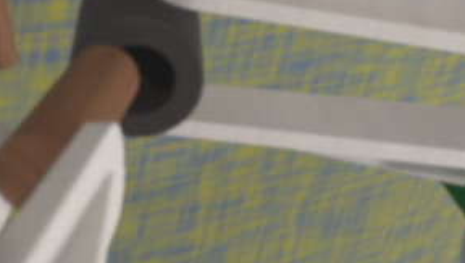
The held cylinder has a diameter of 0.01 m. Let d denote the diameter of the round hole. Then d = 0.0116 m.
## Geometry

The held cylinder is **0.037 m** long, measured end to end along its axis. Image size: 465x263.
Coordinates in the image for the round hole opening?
(137, 80)

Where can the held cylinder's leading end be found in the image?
(104, 77)

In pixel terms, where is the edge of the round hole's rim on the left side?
(97, 77)

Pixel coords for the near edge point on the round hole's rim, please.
(140, 45)

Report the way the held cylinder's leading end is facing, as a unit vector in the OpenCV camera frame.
[-0.04, -0.35, 0.93]

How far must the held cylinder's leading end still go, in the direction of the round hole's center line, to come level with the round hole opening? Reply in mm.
1.2 mm

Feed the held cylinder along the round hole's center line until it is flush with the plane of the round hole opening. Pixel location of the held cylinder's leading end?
(104, 73)

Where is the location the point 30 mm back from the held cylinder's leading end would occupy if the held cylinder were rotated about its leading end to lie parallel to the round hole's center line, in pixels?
(93, 184)

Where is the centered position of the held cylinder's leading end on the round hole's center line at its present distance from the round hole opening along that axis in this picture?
(137, 83)

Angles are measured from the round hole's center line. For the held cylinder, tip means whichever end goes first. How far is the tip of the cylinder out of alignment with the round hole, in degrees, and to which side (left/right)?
10 degrees, right

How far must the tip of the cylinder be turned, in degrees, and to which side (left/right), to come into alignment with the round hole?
10 degrees, left

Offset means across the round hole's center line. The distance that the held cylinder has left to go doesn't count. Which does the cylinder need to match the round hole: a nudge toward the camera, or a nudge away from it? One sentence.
It needs a nudge away from the camera.

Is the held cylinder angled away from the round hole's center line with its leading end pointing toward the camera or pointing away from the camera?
away

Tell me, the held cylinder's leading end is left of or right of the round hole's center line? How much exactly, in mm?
left, 4.7 mm

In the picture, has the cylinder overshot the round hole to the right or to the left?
It has overshot to the left.
